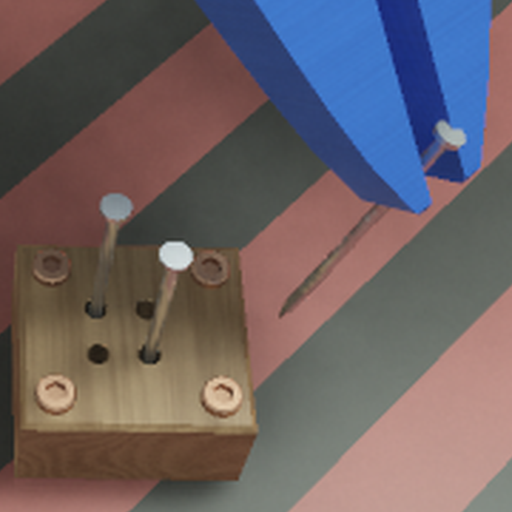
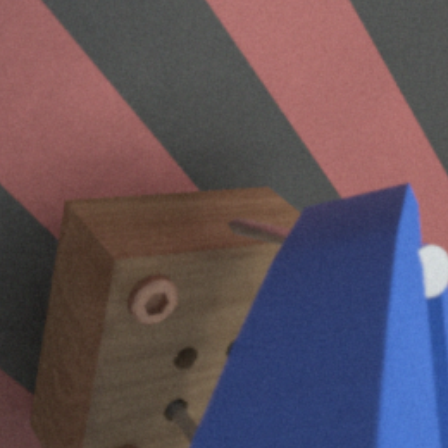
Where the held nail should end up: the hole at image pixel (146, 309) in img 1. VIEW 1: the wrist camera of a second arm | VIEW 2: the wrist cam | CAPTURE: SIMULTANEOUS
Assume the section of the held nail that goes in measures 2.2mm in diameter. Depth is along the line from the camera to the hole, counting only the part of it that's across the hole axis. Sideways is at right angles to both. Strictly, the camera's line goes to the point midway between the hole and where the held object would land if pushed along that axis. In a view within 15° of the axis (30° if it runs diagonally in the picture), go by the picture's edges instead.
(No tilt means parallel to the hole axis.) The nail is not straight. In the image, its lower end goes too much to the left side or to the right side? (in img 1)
left
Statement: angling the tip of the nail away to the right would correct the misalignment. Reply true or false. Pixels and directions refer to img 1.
true
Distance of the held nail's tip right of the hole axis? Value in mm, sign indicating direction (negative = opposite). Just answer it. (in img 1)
+20.7
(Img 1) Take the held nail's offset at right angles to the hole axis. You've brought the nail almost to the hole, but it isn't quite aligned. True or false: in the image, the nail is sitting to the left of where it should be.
False
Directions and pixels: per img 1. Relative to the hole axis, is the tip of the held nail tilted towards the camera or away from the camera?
towards
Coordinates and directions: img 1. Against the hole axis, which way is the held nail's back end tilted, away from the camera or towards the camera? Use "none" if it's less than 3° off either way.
away
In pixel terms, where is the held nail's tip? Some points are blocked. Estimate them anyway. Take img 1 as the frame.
x=279, y=317
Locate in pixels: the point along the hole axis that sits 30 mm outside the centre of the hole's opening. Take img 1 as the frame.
x=171, y=211
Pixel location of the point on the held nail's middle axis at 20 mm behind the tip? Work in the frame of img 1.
x=346, y=245
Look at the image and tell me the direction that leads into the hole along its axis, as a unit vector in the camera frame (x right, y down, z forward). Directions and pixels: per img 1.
[0.01, 0.52, 0.85]
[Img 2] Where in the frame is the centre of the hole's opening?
x=186, y=358
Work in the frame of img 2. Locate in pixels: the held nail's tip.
x=228, y=223
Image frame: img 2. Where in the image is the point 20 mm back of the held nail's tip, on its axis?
x=295, y=239
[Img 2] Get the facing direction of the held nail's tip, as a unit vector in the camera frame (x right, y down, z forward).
[-0.53, 0.05, 0.84]
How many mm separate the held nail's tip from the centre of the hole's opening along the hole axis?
1.2 mm
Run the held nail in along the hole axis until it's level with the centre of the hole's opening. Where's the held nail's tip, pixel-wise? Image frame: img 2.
x=224, y=219
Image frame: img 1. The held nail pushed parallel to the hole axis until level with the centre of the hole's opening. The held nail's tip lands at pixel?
x=277, y=320
